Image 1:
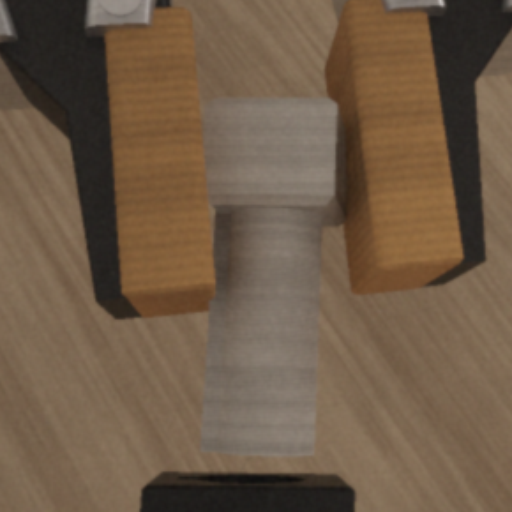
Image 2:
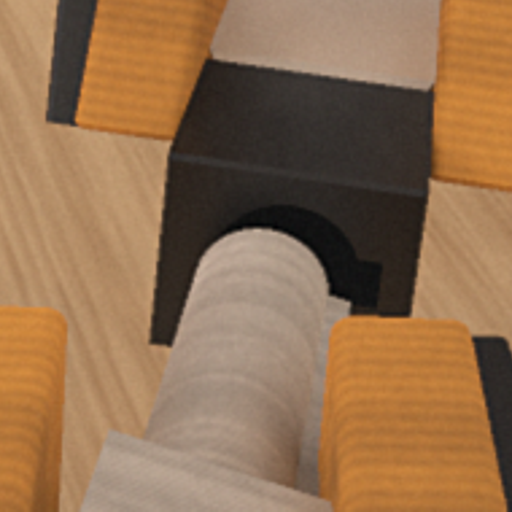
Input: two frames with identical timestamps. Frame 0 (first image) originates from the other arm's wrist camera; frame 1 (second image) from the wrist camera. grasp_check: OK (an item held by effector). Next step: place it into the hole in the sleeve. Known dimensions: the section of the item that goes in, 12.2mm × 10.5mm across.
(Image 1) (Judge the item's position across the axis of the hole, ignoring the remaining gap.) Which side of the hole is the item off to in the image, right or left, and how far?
Right, 1.6 mm
